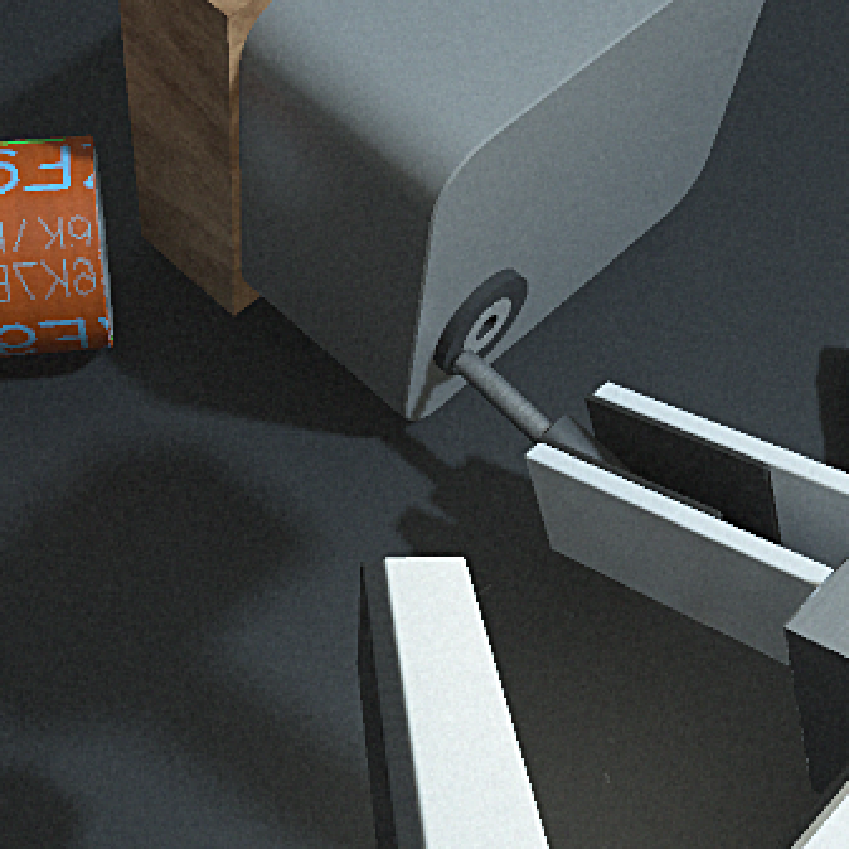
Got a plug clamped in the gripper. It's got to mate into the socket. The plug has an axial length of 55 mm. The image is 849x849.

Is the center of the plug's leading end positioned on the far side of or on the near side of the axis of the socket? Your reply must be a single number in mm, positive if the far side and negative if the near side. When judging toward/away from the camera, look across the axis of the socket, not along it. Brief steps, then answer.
Tip at (458, 356), socket at (486, 327)
Gap along the axis ≈ 0.3 mm
Pushed straight in, it lands at (457, 355)
Its miss has a component of 4.7 px to the near side
Scale that way ≈ 2.14 px/mm
Offset = 4.7 / 2.14 = 2.2 mm
Answer: -2.2
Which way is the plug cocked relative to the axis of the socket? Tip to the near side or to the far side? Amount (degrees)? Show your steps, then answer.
If it were straight, the plug would be seen about 71° from end-on
It's seen about 76° from end-on
Its tail end leans 76 - 71 = 5° to the far side, so its tip points to the near side
Answer: Near side, 5°
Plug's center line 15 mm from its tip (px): (532, 423)
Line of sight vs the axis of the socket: 71°
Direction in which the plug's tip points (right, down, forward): [-0.70, -0.66, 0.26]
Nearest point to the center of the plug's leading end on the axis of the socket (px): (488, 328)
